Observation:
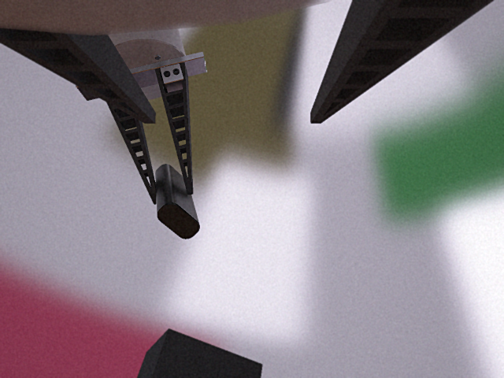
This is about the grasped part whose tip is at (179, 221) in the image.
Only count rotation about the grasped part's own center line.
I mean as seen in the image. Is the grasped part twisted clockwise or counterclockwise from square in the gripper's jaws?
counterclockwise
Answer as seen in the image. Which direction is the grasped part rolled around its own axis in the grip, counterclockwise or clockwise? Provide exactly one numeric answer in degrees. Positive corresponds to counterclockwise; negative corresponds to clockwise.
+28.3
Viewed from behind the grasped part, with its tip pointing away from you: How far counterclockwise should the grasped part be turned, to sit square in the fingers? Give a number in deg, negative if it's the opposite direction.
+28.3
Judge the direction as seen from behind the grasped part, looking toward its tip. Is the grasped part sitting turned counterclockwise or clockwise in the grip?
clockwise
